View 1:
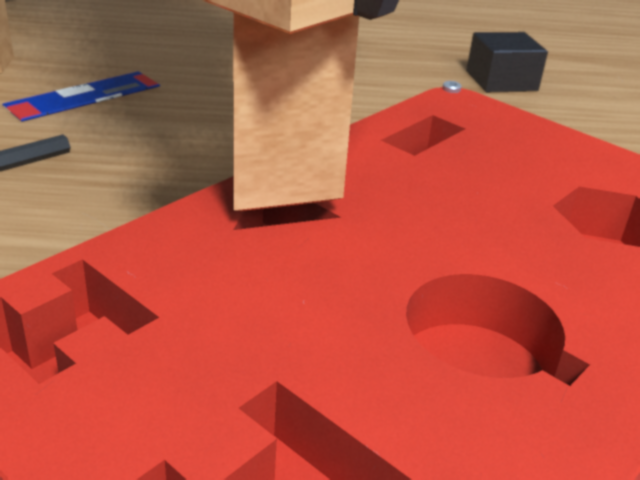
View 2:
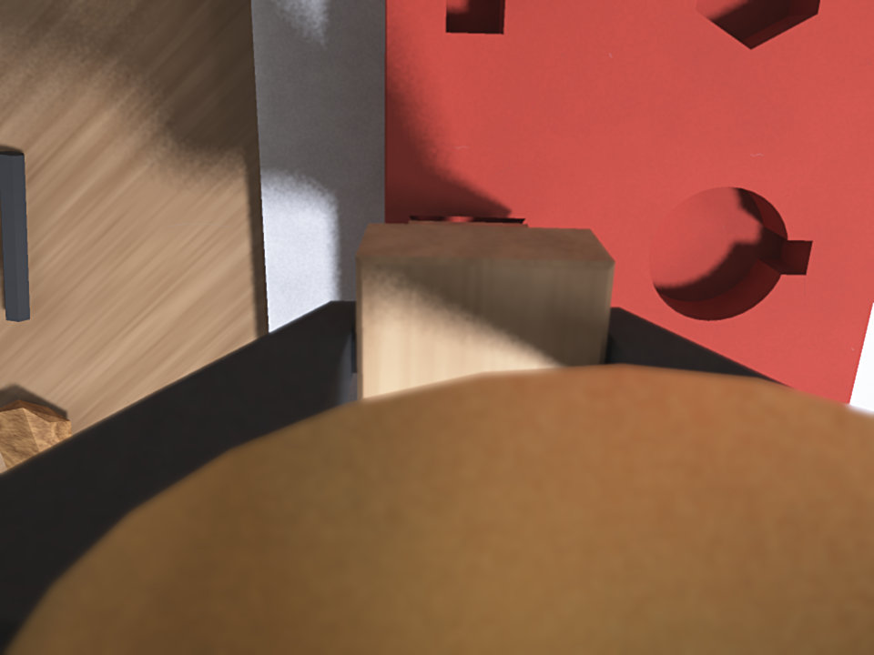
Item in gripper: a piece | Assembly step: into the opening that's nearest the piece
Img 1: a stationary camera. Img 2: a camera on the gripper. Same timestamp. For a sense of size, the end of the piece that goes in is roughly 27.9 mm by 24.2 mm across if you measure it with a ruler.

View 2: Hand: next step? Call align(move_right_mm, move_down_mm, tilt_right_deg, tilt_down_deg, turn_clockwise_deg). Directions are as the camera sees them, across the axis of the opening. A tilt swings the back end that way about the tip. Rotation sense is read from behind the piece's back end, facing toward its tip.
align(0.0, 0.1, 0, 0, 0)
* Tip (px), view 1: (280, 191)
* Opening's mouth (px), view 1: (279, 206)
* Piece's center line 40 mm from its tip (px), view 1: (286, 39)
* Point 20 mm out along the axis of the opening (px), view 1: (283, 137)
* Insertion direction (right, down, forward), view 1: [-0.07, 0.82, 0.56]
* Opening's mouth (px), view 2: (466, 249)
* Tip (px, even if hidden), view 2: (466, 254)
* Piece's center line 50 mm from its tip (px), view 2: (474, 327)
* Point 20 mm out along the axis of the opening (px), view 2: (469, 272)
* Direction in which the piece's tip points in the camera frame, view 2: [0.01, -0.35, 0.94]
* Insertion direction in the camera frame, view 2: [0.00, -0.35, 0.94]
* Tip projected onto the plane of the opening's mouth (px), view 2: (466, 249)
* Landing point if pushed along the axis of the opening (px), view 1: (280, 206)
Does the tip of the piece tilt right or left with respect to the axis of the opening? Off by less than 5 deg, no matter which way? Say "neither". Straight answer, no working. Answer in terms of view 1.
neither
